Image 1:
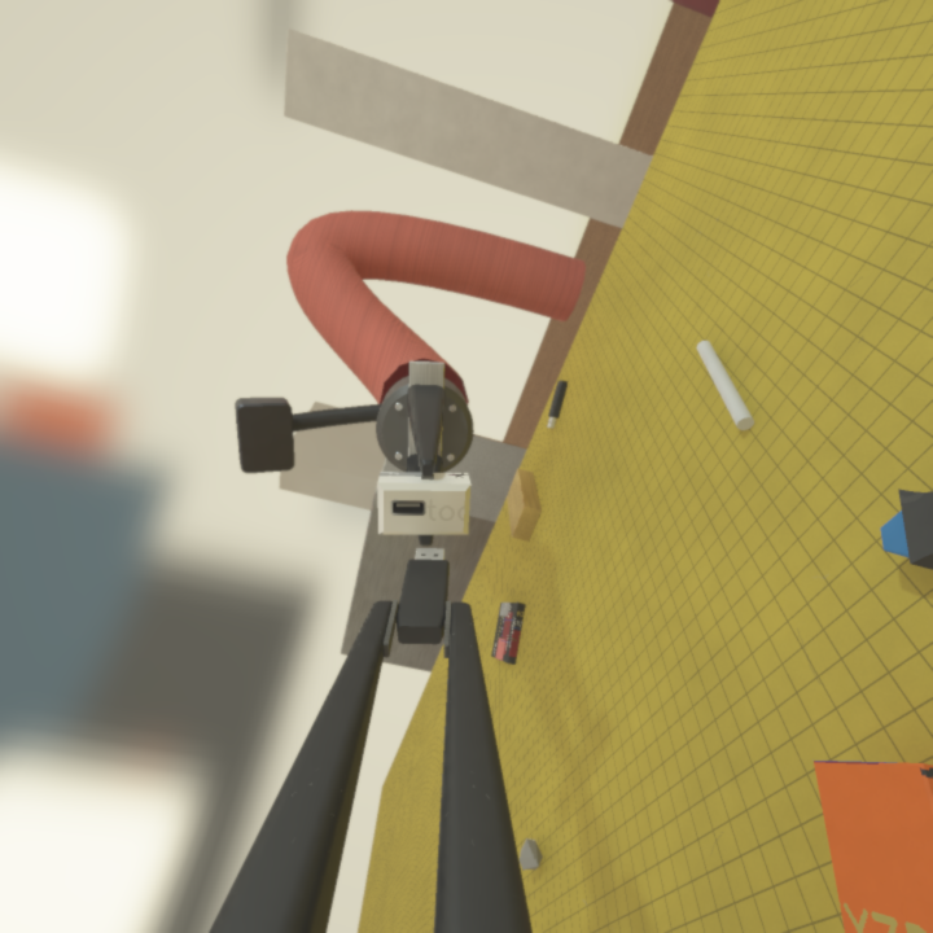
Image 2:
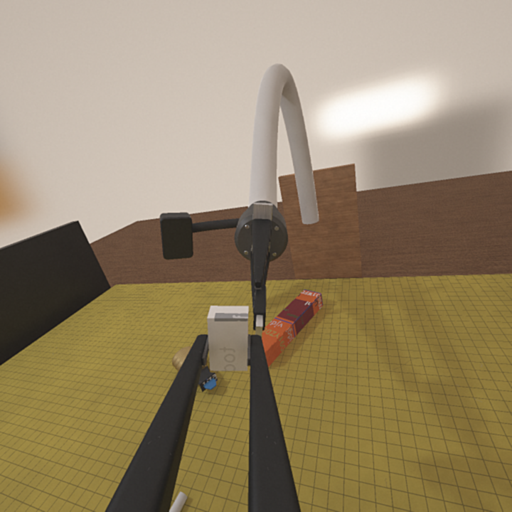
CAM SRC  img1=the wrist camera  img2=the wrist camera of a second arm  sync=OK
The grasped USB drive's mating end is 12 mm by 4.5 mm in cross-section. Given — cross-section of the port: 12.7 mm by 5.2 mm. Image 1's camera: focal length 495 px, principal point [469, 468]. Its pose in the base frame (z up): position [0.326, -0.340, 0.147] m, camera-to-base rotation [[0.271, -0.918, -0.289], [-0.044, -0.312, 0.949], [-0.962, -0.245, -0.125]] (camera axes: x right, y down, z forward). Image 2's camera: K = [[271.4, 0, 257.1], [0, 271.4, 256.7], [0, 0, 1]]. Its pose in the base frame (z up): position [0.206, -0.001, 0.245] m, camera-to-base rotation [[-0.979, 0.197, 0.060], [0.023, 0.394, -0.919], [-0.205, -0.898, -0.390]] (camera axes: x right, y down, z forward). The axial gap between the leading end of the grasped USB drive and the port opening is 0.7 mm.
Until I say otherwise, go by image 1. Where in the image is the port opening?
[408, 507]

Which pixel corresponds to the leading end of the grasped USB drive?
[430, 552]

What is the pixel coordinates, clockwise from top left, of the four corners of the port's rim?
[392, 501], [423, 502], [423, 513], [392, 513]

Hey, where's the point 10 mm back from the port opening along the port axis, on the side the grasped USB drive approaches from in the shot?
[407, 517]

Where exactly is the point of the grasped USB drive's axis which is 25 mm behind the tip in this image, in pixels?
[426, 586]

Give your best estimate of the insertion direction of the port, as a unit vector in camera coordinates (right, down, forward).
[-0.09, -0.32, 0.94]

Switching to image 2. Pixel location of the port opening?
[227, 321]

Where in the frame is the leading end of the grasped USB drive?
[258, 333]

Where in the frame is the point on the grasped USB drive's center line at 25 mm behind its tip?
[259, 310]

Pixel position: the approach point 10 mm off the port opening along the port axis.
[229, 312]

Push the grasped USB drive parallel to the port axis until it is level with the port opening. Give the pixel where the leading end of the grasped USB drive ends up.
[258, 333]

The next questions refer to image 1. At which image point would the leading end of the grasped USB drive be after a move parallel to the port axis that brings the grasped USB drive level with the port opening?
[430, 551]

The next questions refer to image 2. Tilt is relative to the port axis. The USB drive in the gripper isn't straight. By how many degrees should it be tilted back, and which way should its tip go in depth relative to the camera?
5°, tip toward the camera

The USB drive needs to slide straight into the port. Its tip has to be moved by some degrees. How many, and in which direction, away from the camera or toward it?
5 degrees, toward the camera.

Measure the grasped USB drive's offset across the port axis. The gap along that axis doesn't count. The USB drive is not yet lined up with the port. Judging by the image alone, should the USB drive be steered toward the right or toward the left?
Toward the left

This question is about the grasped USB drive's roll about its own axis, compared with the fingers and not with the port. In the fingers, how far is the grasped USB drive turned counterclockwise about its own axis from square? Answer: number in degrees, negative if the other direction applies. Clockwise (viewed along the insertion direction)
0

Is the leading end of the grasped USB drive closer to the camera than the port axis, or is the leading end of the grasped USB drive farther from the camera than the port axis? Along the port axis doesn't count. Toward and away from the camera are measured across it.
farther

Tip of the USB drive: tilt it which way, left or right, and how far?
2° to the right

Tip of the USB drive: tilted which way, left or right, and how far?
2° to the left

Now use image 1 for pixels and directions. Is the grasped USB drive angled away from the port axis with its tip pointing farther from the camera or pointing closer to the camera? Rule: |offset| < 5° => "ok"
ok

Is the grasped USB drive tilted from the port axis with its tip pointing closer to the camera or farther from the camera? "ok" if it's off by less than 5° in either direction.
ok
